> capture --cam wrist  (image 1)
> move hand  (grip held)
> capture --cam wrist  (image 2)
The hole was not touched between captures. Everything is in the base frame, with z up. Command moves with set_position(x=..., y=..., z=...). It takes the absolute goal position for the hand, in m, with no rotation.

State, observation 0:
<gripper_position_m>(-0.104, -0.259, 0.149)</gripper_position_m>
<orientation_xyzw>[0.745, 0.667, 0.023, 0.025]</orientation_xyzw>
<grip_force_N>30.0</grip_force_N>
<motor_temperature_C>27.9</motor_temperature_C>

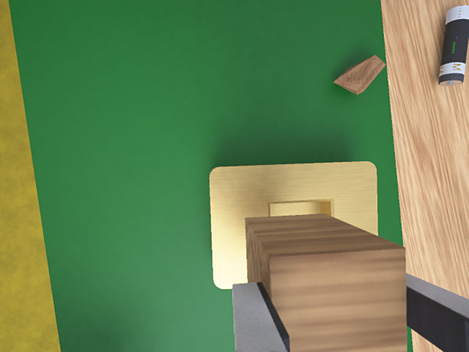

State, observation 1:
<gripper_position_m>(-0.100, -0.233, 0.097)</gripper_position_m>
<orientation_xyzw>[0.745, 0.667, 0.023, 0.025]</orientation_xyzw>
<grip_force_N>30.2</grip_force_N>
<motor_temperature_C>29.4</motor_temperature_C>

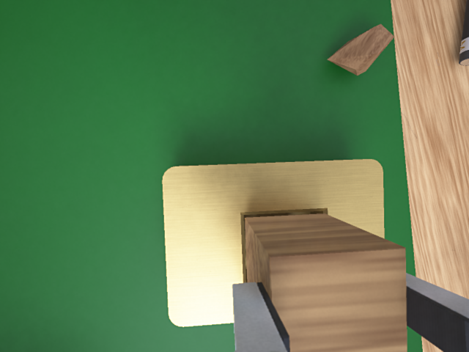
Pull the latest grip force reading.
30.2 N
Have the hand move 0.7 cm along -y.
set_position(x=-0.100, y=-0.240, z=0.097)
